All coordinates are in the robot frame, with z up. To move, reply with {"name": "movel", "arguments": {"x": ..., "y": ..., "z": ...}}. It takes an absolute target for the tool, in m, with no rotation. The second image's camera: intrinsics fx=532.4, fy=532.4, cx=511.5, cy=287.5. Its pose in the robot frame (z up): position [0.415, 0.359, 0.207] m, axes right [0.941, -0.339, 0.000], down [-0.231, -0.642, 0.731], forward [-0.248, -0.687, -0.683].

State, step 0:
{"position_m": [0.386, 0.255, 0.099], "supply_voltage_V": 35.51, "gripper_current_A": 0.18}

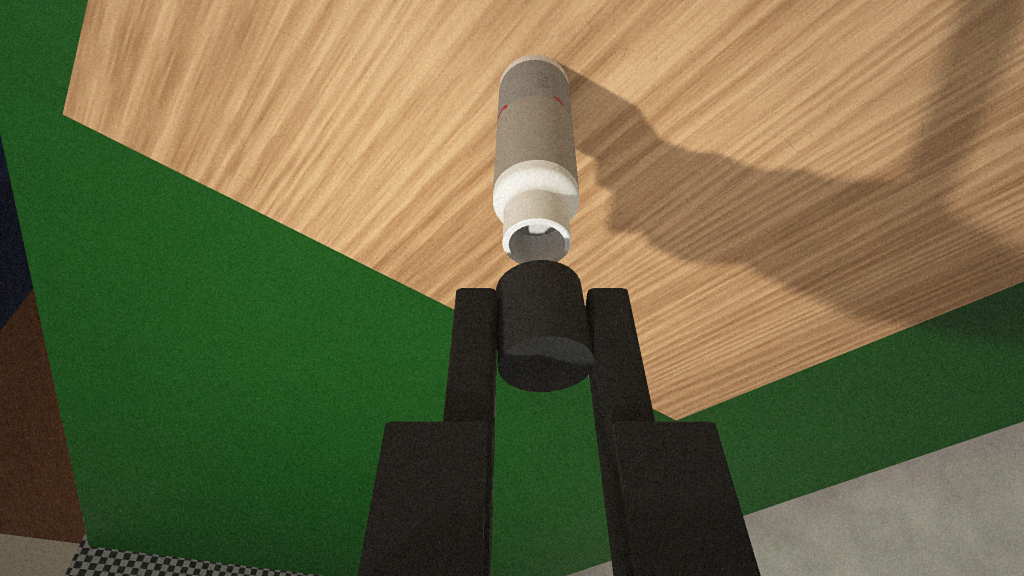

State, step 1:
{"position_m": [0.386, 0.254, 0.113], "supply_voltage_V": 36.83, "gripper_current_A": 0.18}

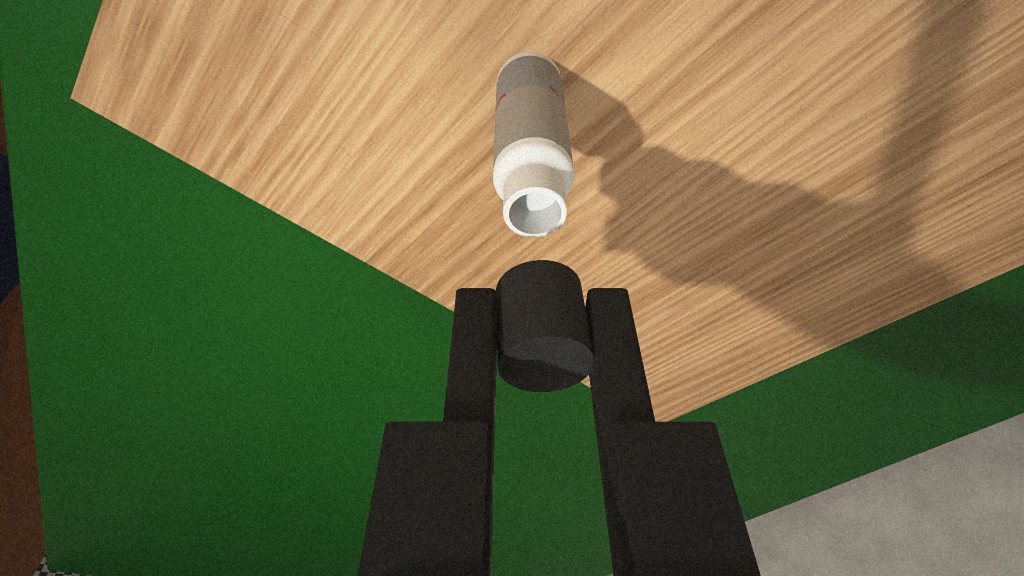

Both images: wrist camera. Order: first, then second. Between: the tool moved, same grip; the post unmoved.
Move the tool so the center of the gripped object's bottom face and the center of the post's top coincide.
{"name": "movel", "arguments": {"x": 0.388, "y": 0.259, "z": 0.087}}
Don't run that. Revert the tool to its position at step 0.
{"name": "movel", "arguments": {"x": 0.386, "y": 0.255, "z": 0.099}}
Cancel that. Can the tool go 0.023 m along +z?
{"name": "movel", "arguments": {"x": 0.386, "y": 0.254, "z": 0.136}}
